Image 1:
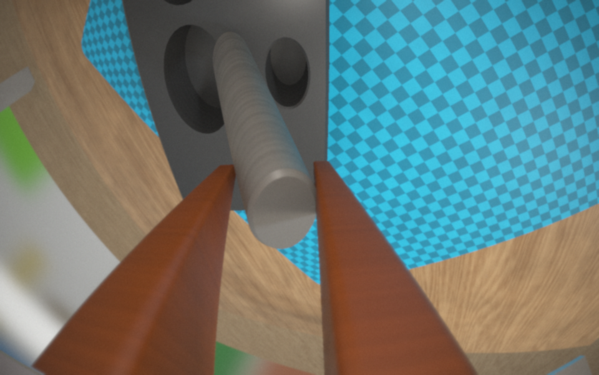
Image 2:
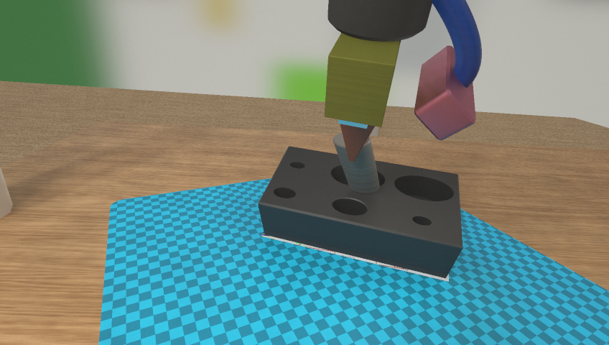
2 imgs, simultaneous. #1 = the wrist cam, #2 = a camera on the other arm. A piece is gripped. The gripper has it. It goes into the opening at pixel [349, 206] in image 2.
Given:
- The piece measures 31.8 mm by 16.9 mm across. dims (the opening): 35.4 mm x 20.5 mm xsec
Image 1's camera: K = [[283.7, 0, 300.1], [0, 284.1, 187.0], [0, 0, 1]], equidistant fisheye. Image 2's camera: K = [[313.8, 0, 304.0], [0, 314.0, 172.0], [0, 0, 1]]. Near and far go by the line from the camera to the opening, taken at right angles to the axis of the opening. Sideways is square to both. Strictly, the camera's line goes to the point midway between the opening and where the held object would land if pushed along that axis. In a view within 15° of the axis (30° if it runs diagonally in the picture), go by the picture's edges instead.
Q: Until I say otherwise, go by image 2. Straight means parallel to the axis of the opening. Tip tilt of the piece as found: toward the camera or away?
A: As found, the tip is tilted 17° away from the camera.
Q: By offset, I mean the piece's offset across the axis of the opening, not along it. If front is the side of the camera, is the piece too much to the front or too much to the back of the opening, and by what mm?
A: Too much to the back, 22.1 mm.
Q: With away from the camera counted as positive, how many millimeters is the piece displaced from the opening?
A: 22.1 mm
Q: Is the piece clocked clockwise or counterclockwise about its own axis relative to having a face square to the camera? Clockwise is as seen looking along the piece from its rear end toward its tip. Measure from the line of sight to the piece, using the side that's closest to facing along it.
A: clockwise
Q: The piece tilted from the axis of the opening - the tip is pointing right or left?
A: right
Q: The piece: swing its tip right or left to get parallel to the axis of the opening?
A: left
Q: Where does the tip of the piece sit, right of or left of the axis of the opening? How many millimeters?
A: right, 12.1 mm
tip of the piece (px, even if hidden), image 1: (232, 64)
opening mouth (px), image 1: (286, 74)
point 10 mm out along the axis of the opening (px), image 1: (286, 82)
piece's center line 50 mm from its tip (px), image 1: (254, 131)
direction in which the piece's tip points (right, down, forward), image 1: [-0.32, -0.74, 0.59]
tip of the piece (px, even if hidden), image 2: (364, 185)
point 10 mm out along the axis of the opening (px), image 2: (350, 199)
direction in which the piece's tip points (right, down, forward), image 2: [0.28, 0.50, 0.82]
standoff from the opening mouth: 8.6 mm
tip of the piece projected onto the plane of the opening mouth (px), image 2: (363, 191)
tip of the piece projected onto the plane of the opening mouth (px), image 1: (236, 58)
